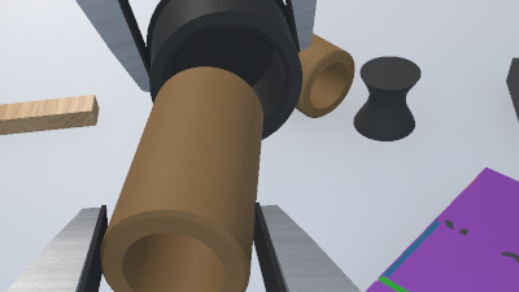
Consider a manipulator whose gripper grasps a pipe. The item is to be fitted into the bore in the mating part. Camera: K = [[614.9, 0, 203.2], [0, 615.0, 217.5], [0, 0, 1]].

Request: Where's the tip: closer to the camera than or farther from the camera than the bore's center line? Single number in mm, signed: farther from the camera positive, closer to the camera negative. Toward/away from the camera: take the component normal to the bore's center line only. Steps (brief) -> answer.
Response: Tip at [207, 118], bore at [226, 86]
Gap along the axis ≈ 11.3 mm
Pushed straight in, it lands at [205, 94]
Its miss has a component of 6.0 px farther from the camera
Scale that way ≈ 3.61 px/mm
Offset = 6.0 / 3.61 = 1.7 mm
Answer: 1.7
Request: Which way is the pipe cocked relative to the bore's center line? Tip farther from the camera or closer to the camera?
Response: Farther
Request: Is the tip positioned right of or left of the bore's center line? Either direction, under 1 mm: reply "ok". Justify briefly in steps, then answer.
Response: Tip at [207, 118], bore at [226, 86]
Gap along the axis ≈ 11.3 mm
Pushed straight in, it lands at [205, 94]
Its miss has a component of 21.2 px left
Scale that way ≈ 4.03 px/mm
Offset = 21.2 / 4.03 = 5.3 mm
Answer: Left
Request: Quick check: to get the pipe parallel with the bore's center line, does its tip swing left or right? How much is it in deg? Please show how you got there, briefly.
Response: Tip at [207, 118]
50 mm back along its center line: [175, 263]
If it were straight, that would be at [220, 268]
The difference has a component of 44.7 px left
At about 5.78 px/mm, that's 44.7 / 5.78 = 7.7 mm
Its tail end leans asin(7.7 / 50) = 9° that way, so its tip points right
Answer: Left, 9 deg
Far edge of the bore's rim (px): [231, 136]
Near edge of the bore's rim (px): [220, 29]
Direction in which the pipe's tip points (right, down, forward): [0.12, -0.63, 0.77]
